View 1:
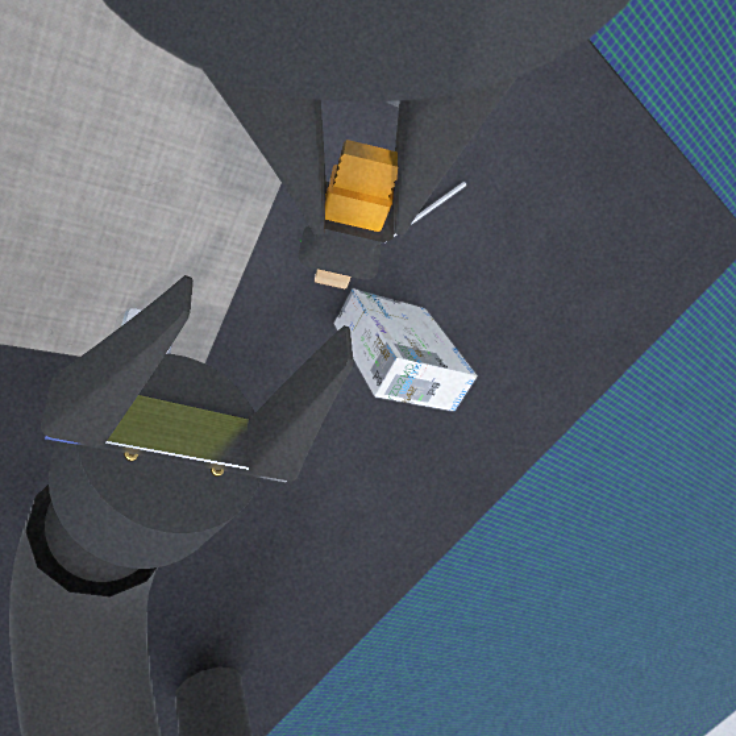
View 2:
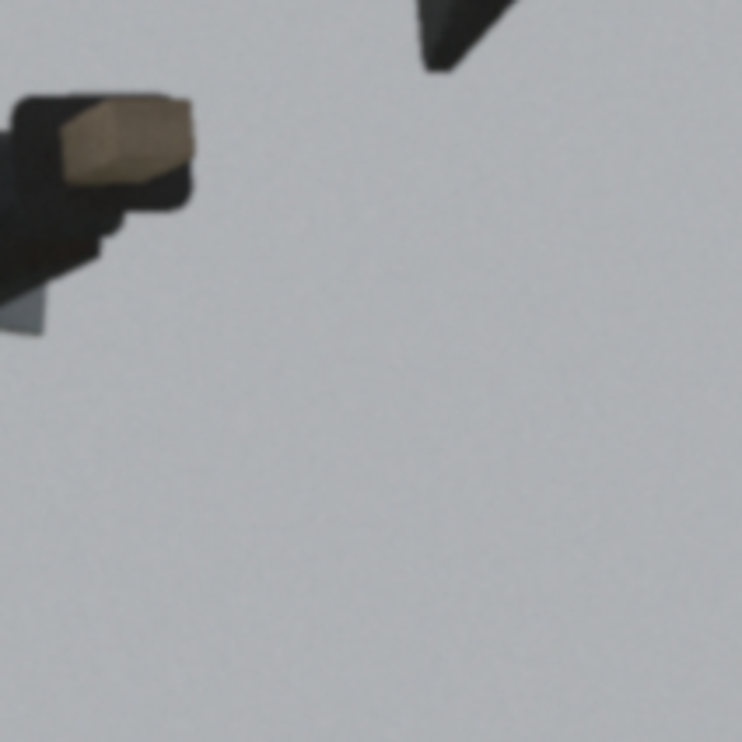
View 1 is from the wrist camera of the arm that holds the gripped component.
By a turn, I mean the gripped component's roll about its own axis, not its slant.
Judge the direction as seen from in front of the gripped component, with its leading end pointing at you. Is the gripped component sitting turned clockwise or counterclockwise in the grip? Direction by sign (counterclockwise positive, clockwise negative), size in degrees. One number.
9

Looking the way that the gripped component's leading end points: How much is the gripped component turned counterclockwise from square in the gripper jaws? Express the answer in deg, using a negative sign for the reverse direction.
-9

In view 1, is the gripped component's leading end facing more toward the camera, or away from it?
Away

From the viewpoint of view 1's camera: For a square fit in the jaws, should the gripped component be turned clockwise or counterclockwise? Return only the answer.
Counterclockwise
